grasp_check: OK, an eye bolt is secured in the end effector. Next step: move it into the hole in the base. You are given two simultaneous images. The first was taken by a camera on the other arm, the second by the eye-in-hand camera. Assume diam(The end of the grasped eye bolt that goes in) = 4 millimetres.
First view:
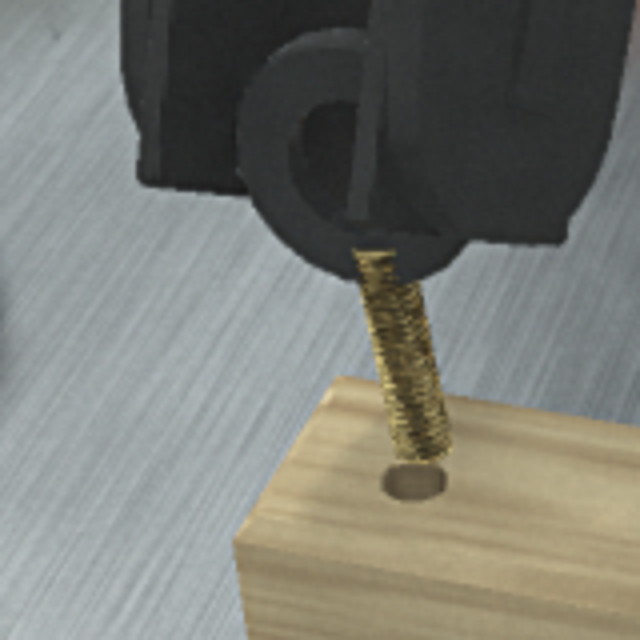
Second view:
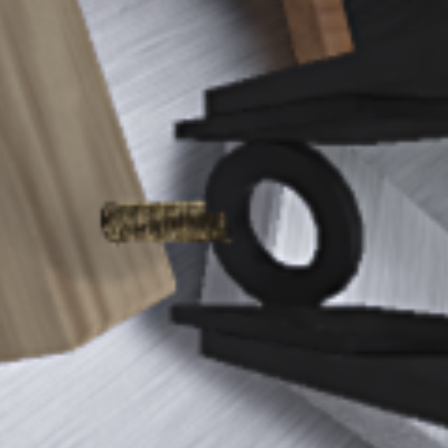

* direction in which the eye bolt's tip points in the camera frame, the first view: [0.10, 0.81, 0.57]
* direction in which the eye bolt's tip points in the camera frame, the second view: [-0.69, 0.01, 0.72]
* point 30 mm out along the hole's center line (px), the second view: [370, 162]

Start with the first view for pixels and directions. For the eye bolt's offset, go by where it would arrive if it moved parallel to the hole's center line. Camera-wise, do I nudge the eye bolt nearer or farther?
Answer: nearer

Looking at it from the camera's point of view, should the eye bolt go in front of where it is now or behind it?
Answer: front
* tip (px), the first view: [425, 450]
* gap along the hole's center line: 1.5 mm
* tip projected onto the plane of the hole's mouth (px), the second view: [105, 223]
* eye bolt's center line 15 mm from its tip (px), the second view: [234, 223]

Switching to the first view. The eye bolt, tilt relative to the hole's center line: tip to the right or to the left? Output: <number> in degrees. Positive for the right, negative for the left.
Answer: +7

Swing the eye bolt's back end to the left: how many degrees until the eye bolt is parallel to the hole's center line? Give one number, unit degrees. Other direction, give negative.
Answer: -7
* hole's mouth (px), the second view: [115, 222]
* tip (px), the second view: [116, 221]
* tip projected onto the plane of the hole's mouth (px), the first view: [426, 468]
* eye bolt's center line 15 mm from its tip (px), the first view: [380, 243]

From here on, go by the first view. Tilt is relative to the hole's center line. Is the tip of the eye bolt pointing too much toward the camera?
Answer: Yes

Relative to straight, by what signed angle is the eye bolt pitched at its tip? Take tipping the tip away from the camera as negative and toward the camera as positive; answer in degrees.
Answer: +9°
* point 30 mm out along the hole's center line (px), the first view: [379, 73]
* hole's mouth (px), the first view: [414, 480]
